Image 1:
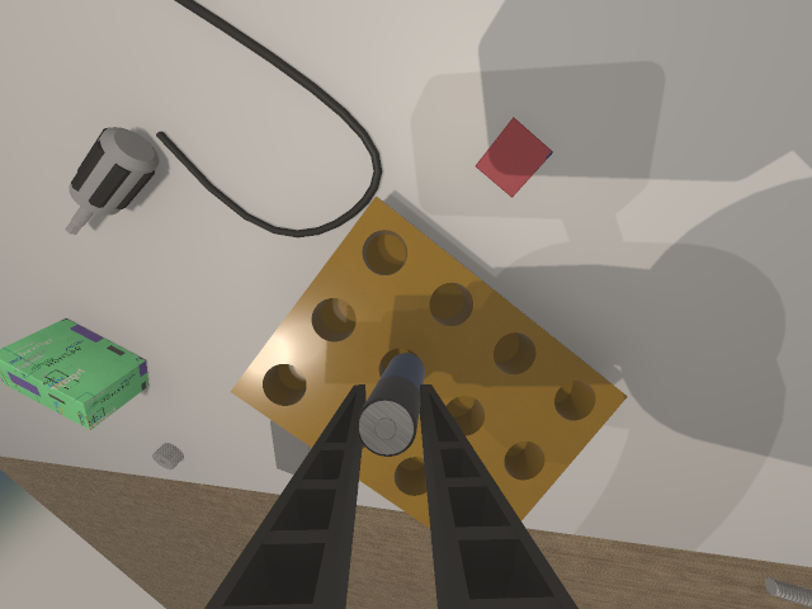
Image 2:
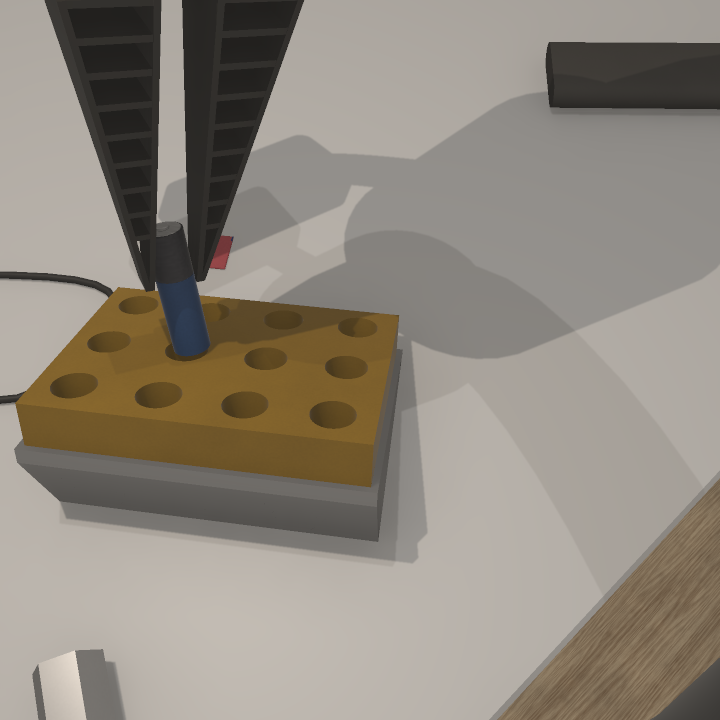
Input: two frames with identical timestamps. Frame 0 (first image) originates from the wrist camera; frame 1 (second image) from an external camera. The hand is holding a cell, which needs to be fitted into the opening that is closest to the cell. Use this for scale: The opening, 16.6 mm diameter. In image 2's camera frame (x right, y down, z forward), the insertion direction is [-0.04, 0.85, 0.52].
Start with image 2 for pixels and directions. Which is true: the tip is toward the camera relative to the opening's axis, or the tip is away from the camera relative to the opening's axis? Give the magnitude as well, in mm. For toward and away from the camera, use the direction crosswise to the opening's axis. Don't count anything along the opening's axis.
away, 0.2 mm
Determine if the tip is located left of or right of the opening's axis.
right
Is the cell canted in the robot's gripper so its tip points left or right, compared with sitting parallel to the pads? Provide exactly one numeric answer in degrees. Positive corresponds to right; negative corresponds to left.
8
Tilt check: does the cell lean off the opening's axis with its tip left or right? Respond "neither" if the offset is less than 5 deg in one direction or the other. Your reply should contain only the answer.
right
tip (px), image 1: [406, 371]
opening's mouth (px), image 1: [400, 369]
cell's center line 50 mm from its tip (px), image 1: [385, 427]
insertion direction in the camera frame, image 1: [-0.04, -0.11, 0.99]
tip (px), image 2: [192, 346]
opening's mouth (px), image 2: [186, 350]
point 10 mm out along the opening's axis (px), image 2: [184, 327]
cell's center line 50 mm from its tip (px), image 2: [162, 228]
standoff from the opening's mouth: 1.1 mm
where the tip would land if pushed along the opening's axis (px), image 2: [192, 349]
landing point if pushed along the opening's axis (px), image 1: [406, 370]
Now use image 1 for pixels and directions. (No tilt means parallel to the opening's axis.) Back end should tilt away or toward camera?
away
